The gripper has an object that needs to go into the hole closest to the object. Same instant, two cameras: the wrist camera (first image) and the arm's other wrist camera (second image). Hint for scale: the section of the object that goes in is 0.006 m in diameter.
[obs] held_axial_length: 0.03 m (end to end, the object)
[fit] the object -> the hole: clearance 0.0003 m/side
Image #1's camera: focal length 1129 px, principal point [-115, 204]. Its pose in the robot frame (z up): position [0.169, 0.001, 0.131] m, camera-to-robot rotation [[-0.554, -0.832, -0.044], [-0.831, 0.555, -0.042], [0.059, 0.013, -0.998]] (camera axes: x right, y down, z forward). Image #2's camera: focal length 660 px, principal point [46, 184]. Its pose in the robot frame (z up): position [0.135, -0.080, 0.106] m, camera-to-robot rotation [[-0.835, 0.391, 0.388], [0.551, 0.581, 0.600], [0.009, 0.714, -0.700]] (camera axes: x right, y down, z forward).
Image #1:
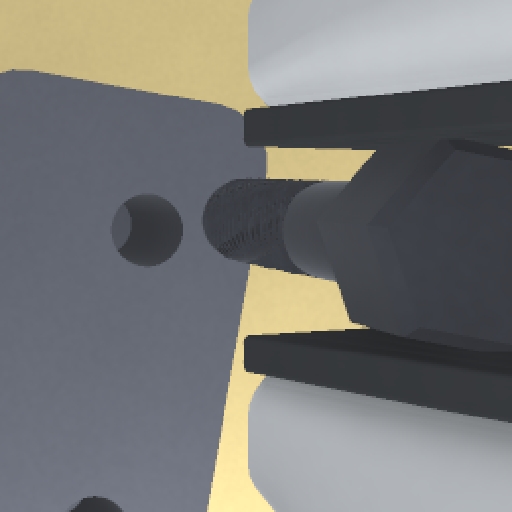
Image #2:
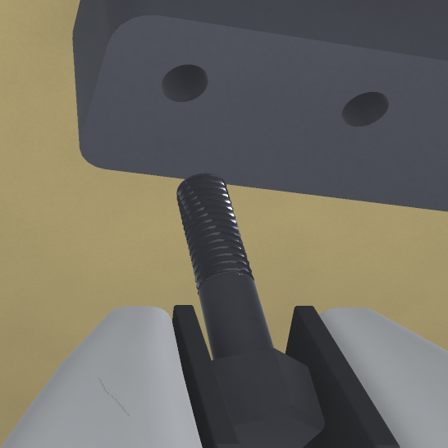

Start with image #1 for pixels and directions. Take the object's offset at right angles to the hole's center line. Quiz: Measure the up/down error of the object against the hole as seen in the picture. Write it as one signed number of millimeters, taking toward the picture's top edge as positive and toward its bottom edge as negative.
+1.5 mm

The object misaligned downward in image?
No

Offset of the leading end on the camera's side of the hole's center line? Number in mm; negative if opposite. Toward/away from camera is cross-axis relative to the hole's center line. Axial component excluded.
-0.4
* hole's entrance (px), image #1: [147, 230]
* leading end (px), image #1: [240, 219]
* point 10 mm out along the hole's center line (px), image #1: [182, 234]
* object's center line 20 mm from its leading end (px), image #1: [376, 235]
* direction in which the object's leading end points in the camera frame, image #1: [-0.06, -0.03, 1.00]
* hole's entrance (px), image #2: [184, 83]
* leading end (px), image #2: [200, 189]
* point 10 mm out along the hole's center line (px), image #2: [196, 129]
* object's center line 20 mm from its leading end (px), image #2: [238, 337]
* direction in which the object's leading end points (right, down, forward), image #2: [-0.02, -0.72, 0.70]
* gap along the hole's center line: 21.3 mm
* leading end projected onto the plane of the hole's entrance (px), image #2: [174, 80]
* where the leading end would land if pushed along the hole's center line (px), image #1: [152, 213]

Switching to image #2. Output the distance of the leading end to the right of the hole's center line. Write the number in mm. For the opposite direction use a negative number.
-1.3
